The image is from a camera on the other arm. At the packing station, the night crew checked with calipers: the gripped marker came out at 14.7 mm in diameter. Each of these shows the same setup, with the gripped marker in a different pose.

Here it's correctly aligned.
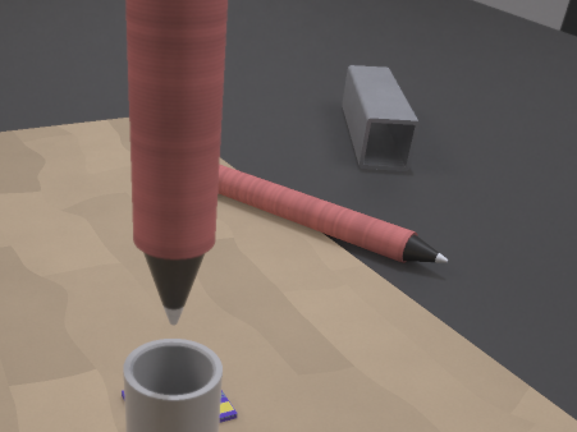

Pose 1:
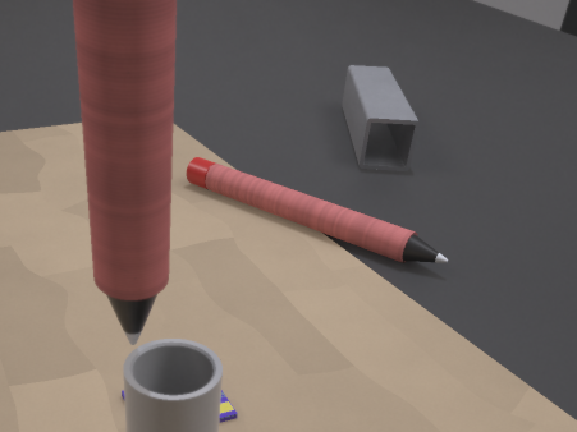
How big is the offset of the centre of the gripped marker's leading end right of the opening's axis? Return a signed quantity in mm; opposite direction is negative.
-8.3
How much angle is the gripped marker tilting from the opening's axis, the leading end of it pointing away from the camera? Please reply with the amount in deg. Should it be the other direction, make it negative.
+8.2
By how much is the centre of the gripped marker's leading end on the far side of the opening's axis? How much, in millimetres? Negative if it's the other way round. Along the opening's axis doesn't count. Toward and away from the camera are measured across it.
+8.5
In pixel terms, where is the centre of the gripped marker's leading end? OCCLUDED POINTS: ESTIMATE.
(133, 342)

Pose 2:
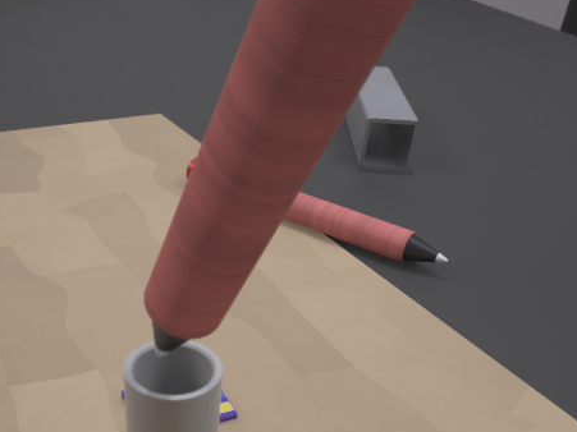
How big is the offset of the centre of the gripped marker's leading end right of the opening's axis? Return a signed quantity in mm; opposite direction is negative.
-2.8
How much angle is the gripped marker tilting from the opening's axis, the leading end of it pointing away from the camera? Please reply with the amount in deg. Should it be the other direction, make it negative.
+22.6
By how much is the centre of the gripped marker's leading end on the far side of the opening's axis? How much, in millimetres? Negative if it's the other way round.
-1.6
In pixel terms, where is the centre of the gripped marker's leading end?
(159, 353)

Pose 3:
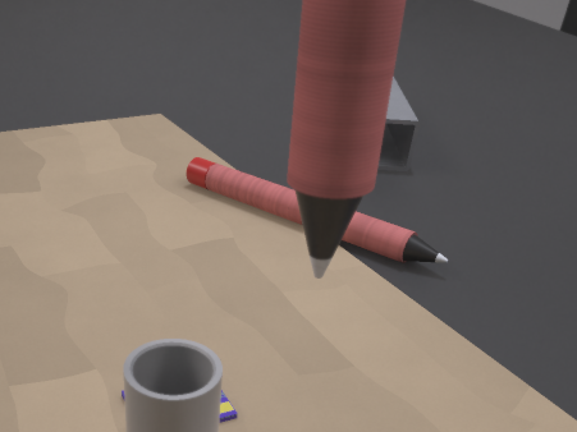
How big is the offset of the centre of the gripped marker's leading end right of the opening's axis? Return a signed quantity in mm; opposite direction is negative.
+26.7
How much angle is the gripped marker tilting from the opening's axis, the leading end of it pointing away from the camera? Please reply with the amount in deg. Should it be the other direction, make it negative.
-1.4
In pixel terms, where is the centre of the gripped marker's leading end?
(318, 276)

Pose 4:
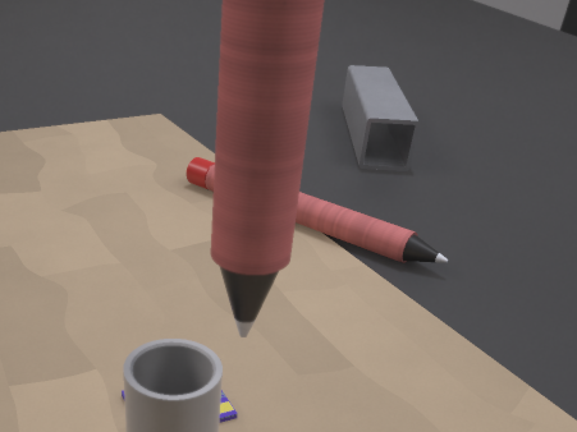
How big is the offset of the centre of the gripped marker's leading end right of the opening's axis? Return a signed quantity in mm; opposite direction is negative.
+13.9
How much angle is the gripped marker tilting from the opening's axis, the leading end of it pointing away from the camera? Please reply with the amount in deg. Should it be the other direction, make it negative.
0.0
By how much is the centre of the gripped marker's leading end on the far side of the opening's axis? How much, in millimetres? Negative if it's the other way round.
+1.3
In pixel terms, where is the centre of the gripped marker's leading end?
(243, 335)

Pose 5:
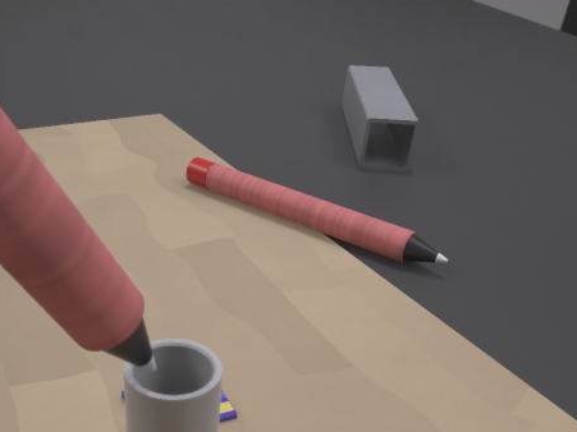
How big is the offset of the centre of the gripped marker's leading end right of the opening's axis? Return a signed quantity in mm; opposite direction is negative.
-4.1
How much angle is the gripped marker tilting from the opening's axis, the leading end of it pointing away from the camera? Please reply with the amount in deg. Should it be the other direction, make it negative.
+16.7
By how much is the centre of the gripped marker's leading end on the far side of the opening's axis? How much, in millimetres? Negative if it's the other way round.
-2.4
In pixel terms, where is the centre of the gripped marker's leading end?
(153, 369)

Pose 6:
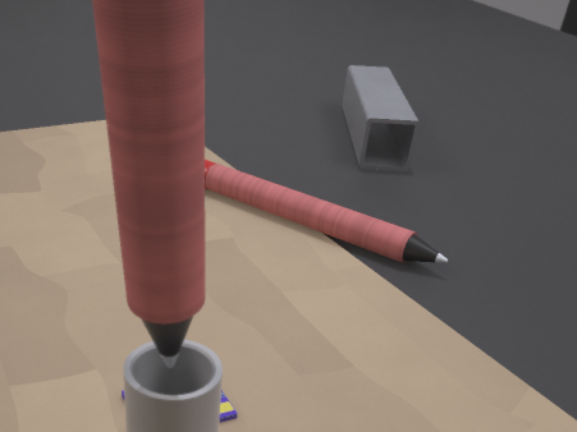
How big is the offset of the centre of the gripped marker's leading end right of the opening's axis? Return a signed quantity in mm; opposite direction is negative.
-0.6
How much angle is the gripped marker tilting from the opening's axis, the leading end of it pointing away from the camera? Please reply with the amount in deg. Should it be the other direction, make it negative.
+7.7
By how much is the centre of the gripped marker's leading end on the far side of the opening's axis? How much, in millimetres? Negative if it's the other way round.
+0.4
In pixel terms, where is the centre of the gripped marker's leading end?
(170, 365)

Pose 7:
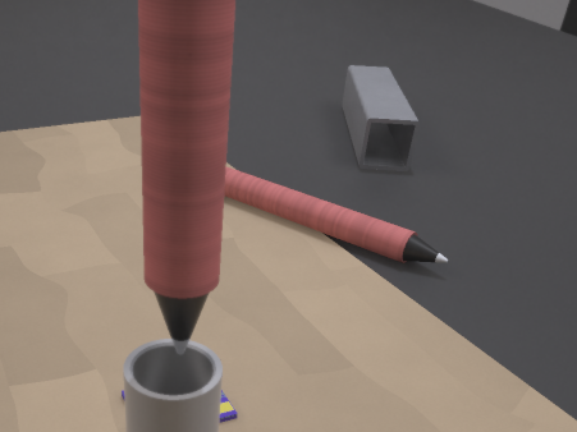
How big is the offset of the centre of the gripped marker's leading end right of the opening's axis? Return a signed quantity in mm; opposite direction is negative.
+1.5
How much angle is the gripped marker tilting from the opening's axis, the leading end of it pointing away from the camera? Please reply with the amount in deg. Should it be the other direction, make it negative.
0.0
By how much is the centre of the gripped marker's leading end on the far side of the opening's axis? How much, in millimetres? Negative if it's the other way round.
+4.9
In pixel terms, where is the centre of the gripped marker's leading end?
(180, 352)
